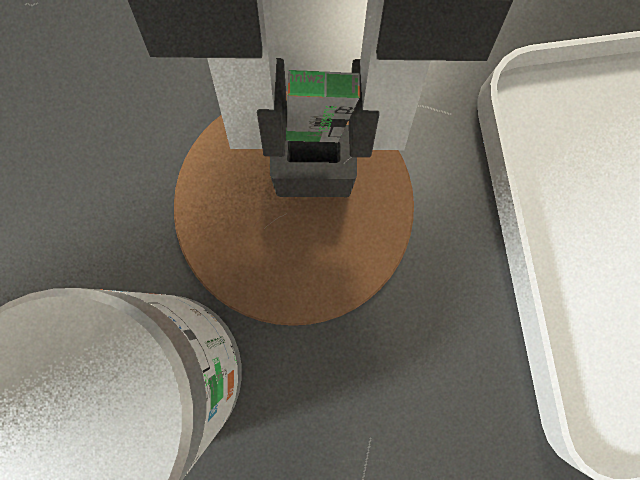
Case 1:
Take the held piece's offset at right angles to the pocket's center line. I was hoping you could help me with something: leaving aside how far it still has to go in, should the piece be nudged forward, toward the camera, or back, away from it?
forward

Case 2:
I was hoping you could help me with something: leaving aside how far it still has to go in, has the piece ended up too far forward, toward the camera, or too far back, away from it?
back

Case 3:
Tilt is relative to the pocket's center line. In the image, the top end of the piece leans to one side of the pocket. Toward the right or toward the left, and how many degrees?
Toward the right, 4°

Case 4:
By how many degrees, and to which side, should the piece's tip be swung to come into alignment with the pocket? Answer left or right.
4 degrees, right

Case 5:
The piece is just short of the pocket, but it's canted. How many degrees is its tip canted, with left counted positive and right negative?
+4°

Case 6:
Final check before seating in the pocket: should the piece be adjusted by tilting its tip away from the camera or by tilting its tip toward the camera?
It should be adjusted by tilting its tip 5° toward the camera.

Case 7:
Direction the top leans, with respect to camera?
Toward the camera.
